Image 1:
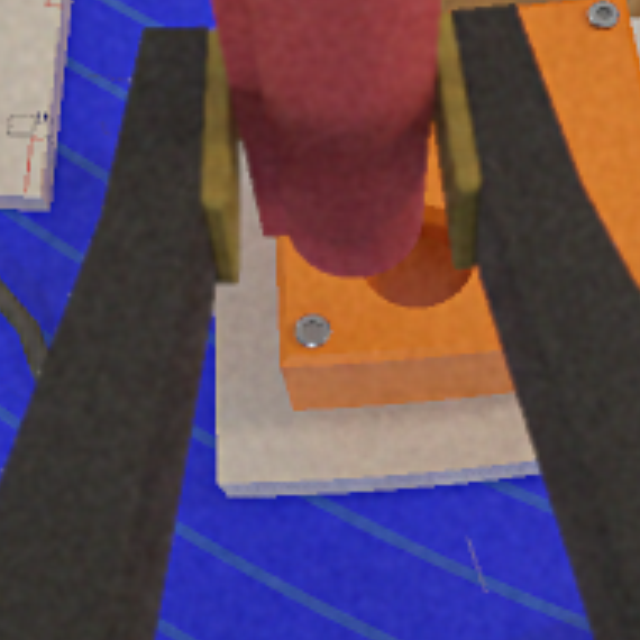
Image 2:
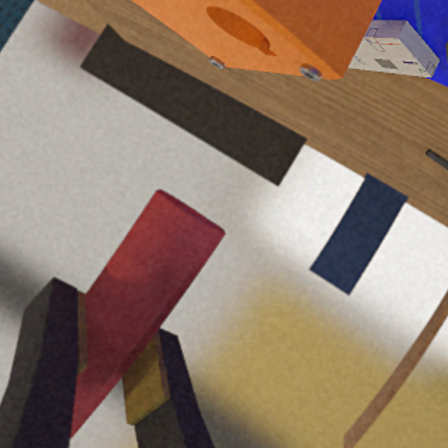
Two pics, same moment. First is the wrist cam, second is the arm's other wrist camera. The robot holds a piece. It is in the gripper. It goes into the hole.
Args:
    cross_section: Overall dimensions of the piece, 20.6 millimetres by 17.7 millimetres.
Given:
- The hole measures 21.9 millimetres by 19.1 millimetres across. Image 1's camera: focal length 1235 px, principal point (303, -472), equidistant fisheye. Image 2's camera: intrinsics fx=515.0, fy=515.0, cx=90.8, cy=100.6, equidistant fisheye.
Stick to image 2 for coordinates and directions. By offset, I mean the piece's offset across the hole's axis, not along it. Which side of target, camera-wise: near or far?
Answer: Near.

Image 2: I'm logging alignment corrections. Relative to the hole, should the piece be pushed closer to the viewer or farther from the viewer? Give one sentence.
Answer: It should be pushed farther from the viewer.

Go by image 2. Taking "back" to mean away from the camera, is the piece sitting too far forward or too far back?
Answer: too far forward

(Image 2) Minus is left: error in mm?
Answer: 13 mm

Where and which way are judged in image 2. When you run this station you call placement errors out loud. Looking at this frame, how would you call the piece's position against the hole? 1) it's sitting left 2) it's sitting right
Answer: 2

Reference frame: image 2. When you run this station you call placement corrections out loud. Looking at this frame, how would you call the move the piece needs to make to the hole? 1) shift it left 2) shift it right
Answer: 1
